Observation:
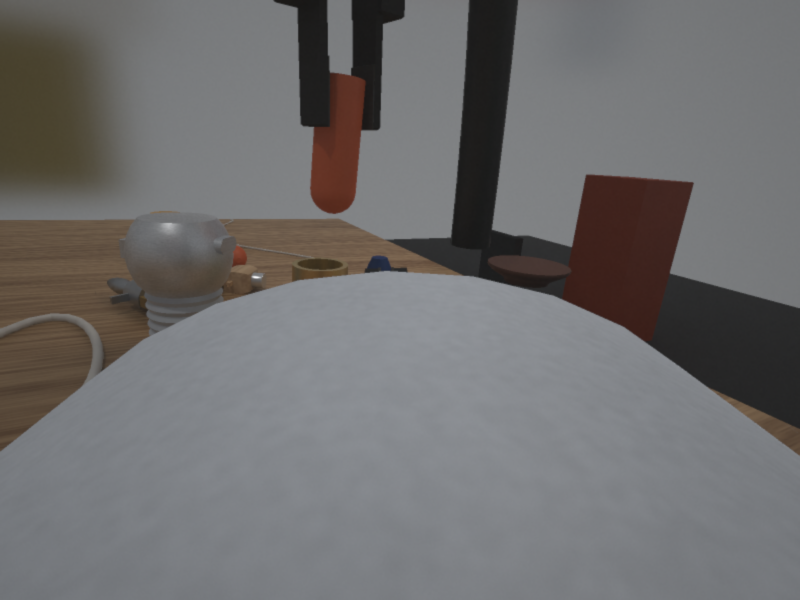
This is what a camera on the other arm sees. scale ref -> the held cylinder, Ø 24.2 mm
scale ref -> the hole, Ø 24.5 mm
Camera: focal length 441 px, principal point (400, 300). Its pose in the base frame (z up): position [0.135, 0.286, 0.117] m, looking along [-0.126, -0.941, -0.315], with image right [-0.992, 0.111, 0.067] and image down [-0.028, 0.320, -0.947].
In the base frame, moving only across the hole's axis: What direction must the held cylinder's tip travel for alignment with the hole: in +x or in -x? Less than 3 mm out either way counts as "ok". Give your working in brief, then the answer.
Move right ≈ -5.6 mm, along [-1.00, -0.04, 0.00]
Move away from the camera ≈ -7.4 mm, along [0.04, -1.00, 0.00]
x: -5.6 × -1.0 + -7.4 × 0.04 = 5.3 mm
So: +x
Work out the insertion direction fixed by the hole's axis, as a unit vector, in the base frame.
[0.00, 0.00, -1.00]
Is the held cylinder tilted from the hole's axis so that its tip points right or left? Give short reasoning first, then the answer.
Tip at (331, 213)
50 mm back along its center line: (338, 114)
If it were straight, that would be at (333, 113)
The difference has a component of 5.6 px right
At about 1.99 px/mm, that's 5.6 / 1.99 = 2.8 mm
Its top leans asin(2.8 / 50) = 3° that way, so its tip points left
So: left
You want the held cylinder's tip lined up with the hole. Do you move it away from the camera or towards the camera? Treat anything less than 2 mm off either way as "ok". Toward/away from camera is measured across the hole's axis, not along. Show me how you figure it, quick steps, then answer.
Tip at (331, 213), hole at (320, 264)
Gap along the axis ≈ 26.6 mm
Pushed straight in, it lands at (330, 261)
Its miss has a component of 3.2 px away from the camera
Scale that way ≈ 0.44 px/mm
Offset = 3.2 / 0.44 = 7.3 mm
So: towards
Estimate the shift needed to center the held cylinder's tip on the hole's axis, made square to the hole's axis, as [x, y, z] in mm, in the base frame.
[5.2, 7.6, 0.0]
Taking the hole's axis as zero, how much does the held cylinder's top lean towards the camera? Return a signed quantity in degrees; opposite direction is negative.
-2
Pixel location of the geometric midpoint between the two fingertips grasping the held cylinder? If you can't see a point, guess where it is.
(340, 128)
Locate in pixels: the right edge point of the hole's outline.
(343, 264)
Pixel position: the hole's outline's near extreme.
(320, 269)
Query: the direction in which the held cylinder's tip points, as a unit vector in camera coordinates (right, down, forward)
[-0.12, 0.95, 0.28]
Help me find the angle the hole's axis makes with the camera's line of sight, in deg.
76°
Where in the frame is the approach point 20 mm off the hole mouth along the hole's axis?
(320, 227)
